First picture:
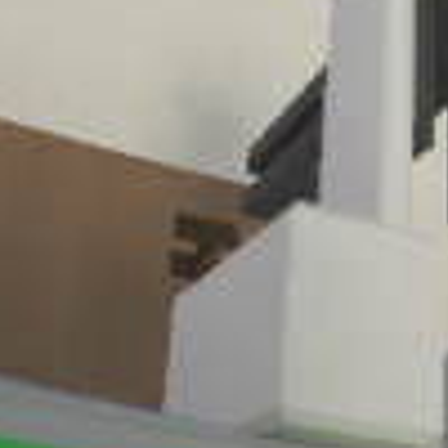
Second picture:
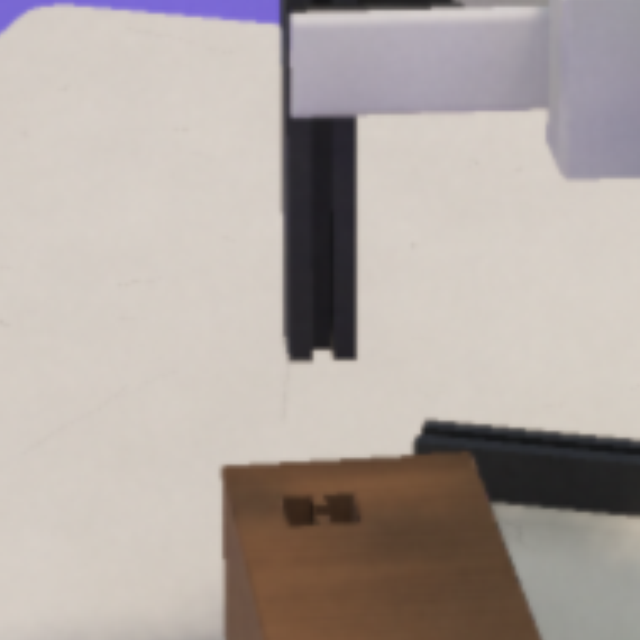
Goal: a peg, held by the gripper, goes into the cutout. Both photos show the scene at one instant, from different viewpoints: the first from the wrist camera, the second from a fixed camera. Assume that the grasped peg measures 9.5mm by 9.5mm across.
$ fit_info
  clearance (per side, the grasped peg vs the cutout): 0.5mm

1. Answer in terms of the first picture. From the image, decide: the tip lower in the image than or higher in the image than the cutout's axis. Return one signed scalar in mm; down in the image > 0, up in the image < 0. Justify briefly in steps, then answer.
Tip at x=278, y=190, cutout at x=207, y=250
Gap along the axis ≈ 25.2 mm
Pushed straight in, it lands at x=207, y=250
Its miss has a component of 0.0 px up in the image
Scale that way ≈ 6.12 px/mm
Offset = 0.0 / 6.12 = 0.0 mm
Answer: 0.0
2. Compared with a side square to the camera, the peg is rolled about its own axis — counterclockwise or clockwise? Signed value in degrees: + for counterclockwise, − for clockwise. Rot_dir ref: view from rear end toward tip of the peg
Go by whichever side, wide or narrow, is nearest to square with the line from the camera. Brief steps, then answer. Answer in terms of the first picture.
Across its tip, its midline runs from x=245, y=182 to x=311, y=198
Square to the camera, that would run from x=253, y=165 to x=303, y=215
So it's rolled about 36° counterclockwise
Answer: 36
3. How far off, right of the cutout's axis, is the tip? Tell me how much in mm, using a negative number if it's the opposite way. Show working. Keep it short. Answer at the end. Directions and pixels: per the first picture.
Tip at x=278, y=190, cutout at x=207, y=250
Gap along the axis ≈ 25.2 mm
Pushed straight in, it lands at x=207, y=250
Its miss has a component of 0.2 px right
Scale that way ≈ 6.37 px/mm
Offset = 0.2 / 6.37 = 0.0 mm
Answer: 0.0
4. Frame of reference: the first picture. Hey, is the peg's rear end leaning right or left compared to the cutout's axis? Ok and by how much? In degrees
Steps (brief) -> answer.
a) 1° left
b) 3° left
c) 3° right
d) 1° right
Tip at x=278, y=190
30 mm back along its center line: x=377, y=91
If it were straight, that would be at x=390, y=95
The difference has a component of 12.8 px left
At about 8.02 px/mm, that's 12.8 / 8.02 = 1.6 mm
Its rear end leans asin(1.6 / 30) = 3° that way, so its tip points right
Answer: b
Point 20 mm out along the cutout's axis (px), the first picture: x=262, y=203
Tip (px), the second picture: x=319, y=346
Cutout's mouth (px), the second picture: x=321, y=508
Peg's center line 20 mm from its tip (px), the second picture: x=319, y=215
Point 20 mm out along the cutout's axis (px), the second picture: x=320, y=380
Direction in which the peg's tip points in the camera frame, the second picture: [-0.03, 0.87, 0.49]
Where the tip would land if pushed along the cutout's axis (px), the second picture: x=321, y=508
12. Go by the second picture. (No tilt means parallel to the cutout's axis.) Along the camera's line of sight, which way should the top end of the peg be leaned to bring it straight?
Away from the camera
